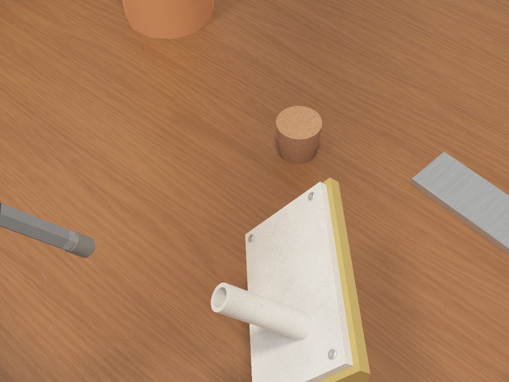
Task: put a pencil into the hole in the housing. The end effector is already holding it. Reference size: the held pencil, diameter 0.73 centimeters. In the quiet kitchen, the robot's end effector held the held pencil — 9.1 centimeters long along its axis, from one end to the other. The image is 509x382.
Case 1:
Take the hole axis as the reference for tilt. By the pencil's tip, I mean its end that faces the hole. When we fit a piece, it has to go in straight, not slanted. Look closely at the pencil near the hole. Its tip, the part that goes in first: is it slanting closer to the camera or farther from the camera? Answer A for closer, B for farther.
B

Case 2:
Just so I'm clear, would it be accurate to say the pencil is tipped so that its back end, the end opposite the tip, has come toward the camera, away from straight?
Yes

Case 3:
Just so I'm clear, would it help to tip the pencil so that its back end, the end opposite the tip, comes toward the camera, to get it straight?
No

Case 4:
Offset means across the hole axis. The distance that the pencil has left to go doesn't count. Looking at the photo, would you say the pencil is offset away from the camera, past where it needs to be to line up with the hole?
Yes

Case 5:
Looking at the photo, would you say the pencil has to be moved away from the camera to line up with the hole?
No

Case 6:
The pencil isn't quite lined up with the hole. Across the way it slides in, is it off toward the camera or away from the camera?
away

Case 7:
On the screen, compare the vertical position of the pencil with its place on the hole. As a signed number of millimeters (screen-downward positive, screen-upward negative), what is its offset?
-0.9 mm

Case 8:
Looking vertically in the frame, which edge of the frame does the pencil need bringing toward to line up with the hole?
The bottom edge
